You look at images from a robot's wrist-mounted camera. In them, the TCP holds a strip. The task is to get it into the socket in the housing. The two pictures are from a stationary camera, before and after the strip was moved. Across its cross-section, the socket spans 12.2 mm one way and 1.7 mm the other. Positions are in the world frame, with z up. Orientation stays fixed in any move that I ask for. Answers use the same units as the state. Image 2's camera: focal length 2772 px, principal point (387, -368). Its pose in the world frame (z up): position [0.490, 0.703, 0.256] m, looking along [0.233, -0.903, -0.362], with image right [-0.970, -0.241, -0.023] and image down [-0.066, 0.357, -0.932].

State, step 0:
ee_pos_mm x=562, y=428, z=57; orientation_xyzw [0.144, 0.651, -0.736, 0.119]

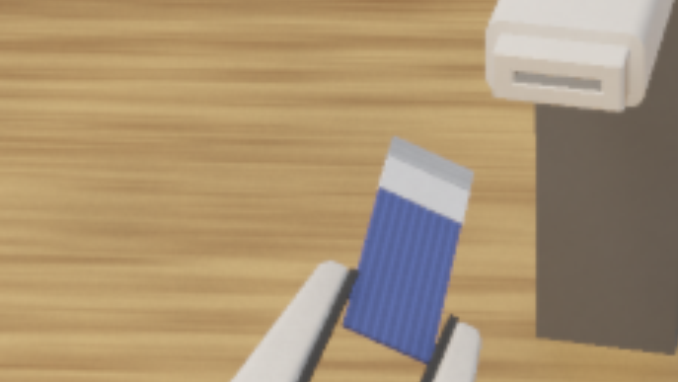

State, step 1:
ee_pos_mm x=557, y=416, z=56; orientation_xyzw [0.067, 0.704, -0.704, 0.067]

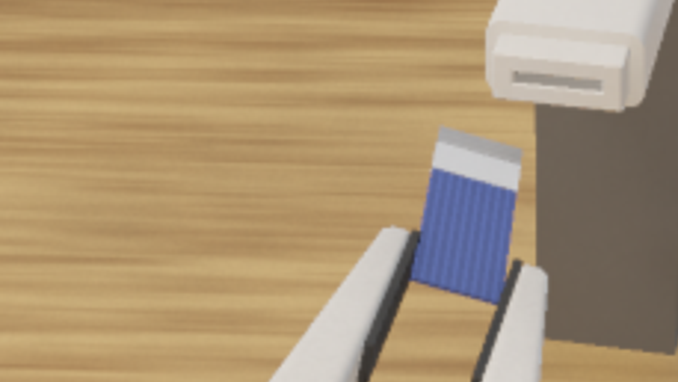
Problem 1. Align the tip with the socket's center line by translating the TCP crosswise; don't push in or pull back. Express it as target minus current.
x=-9, y=0, z=7

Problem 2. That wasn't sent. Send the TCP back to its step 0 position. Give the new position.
x=562, y=428, z=57

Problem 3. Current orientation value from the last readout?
[0.067, 0.704, -0.704, 0.067]

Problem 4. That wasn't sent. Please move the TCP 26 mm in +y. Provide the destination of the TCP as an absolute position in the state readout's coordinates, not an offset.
x=557, y=442, z=56
